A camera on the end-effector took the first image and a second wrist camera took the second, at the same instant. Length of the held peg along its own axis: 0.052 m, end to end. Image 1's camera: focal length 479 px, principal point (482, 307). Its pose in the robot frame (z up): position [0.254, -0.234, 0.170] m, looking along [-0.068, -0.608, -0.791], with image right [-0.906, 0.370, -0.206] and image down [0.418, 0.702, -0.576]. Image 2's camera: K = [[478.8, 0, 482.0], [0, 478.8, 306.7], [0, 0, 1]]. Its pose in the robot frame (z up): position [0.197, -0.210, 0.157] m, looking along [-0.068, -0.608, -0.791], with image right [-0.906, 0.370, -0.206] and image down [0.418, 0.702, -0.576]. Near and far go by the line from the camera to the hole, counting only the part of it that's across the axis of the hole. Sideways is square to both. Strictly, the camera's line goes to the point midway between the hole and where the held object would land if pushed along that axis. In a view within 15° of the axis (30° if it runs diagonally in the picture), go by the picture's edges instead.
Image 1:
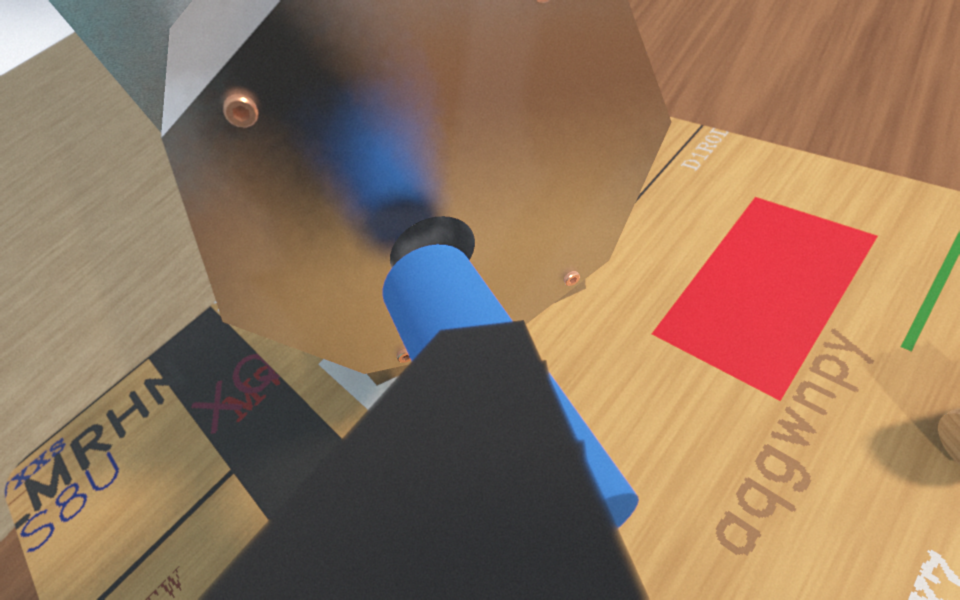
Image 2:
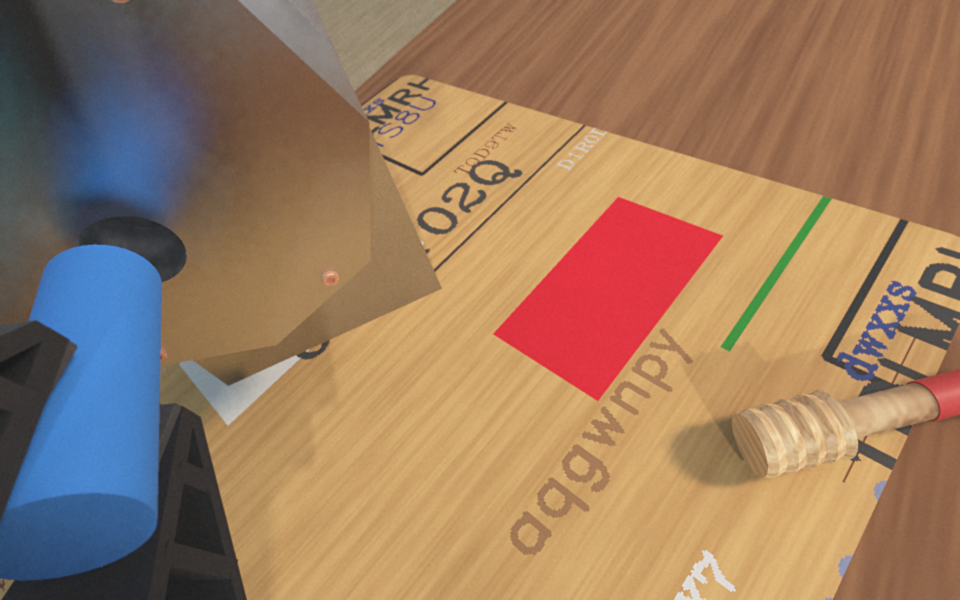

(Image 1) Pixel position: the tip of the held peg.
(428, 284)
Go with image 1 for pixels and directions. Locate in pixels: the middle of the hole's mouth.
(433, 253)
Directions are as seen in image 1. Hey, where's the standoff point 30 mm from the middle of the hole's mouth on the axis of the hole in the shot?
(487, 363)
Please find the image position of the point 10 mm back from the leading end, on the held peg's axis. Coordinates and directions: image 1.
(447, 317)
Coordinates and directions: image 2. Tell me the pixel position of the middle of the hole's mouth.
(134, 253)
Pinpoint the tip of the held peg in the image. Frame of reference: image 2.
(105, 284)
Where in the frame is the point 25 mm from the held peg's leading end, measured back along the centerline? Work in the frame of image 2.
(91, 377)
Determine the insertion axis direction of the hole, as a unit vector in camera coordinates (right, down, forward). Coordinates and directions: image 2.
[-0.37, -0.70, 0.61]
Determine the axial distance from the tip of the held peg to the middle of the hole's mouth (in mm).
9.4
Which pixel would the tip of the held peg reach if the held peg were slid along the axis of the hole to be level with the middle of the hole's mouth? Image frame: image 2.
(110, 253)
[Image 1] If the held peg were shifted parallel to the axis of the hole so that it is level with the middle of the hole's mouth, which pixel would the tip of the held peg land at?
(414, 253)
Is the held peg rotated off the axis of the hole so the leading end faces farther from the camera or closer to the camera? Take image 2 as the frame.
farther
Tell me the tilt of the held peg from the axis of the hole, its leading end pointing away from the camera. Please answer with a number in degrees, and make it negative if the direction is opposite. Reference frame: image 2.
6
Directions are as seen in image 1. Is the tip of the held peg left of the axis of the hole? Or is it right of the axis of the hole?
left
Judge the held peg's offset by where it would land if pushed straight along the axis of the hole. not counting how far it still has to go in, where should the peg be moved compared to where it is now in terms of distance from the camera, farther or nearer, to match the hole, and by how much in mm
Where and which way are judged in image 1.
farther, 2.0 mm
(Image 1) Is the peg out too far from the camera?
No
